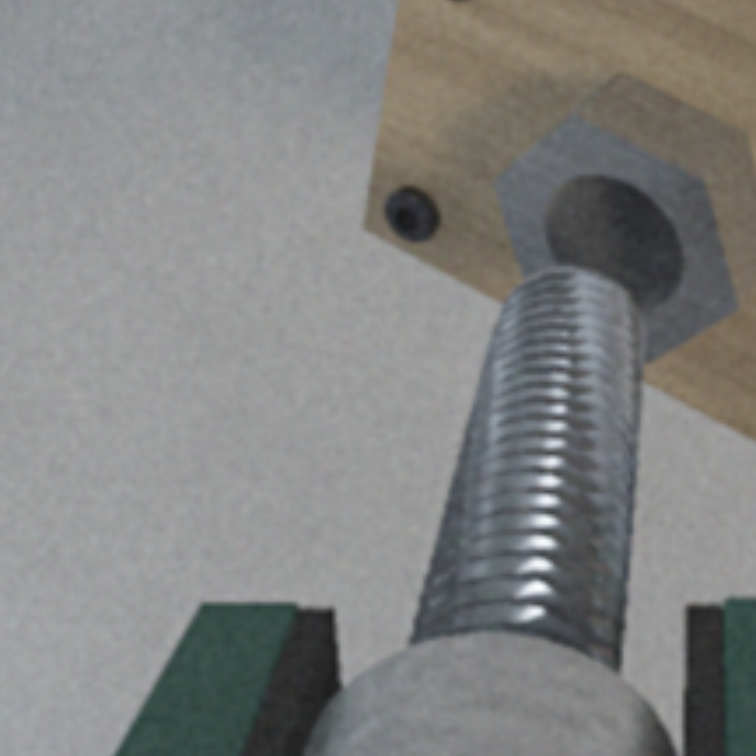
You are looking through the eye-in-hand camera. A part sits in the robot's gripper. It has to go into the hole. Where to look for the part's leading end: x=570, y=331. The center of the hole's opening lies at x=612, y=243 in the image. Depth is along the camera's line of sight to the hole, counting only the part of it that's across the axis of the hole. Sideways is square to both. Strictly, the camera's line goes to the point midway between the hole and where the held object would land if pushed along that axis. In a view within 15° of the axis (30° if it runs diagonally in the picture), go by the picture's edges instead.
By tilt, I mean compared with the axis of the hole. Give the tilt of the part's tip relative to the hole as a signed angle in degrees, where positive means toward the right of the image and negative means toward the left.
-15°

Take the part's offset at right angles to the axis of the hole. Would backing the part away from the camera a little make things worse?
Yes

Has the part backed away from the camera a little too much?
Yes

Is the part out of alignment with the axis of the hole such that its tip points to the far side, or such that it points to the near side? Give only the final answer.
far side

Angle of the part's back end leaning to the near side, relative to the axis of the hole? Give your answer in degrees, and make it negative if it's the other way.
22

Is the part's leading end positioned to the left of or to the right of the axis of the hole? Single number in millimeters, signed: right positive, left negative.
2

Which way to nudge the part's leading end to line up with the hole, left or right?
left

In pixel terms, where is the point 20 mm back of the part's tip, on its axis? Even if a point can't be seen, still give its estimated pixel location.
x=544, y=486

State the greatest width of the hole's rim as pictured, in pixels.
158 px

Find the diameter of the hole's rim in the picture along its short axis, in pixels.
115 px

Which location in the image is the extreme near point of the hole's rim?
x=651, y=198

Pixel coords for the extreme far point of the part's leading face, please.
x=532, y=386

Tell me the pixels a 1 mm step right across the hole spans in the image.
12.4

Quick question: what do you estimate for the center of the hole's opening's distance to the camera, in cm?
12.0 cm

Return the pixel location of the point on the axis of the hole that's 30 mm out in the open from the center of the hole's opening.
x=393, y=490

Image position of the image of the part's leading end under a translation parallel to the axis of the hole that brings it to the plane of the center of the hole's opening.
x=613, y=281
